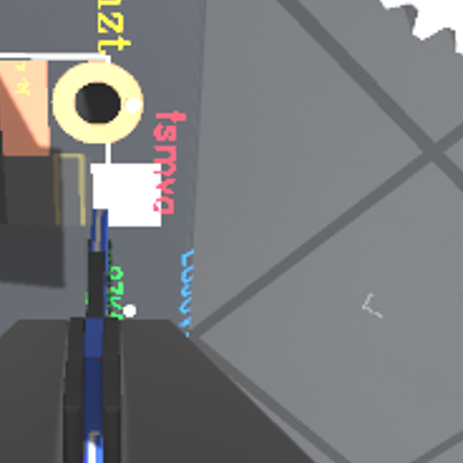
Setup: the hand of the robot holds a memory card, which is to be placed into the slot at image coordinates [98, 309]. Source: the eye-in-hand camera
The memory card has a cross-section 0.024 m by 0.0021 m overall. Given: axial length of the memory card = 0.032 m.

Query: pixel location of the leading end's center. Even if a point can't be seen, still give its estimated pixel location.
(100, 280)

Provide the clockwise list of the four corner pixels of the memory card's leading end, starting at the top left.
(92, 207), (107, 207), (107, 346), (93, 346)

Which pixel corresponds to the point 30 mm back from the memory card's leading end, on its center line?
(93, 421)

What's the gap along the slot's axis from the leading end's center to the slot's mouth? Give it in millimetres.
13.5 mm

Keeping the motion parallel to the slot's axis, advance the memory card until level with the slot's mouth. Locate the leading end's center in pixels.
(103, 227)

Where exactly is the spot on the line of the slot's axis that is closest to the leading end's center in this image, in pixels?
(95, 363)

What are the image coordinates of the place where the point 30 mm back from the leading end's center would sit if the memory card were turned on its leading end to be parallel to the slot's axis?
(92, 421)

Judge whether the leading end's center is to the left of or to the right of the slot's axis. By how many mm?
0.0 mm

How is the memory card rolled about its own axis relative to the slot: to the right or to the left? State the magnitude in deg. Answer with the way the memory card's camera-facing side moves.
0 deg

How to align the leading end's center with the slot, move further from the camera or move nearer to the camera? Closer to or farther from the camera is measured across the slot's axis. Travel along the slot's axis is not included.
further

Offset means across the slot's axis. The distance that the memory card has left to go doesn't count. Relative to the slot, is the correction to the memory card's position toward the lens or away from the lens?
Away from the lens
